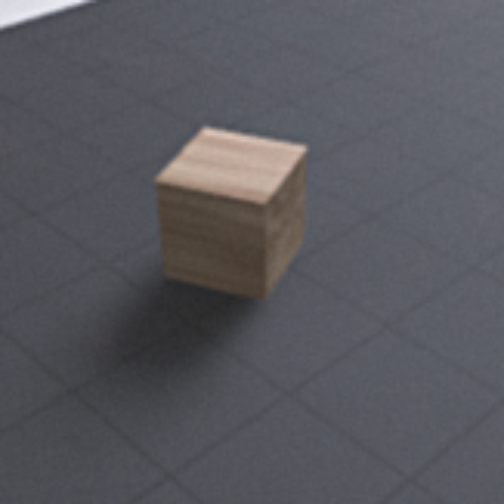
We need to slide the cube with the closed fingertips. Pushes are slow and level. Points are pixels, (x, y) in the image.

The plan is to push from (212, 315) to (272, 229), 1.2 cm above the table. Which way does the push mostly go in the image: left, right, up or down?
up

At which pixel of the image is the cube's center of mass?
(234, 212)

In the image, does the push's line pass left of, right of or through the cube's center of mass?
Right of it

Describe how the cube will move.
It slides, and turns counterclockwise by about 35° (seen from above).
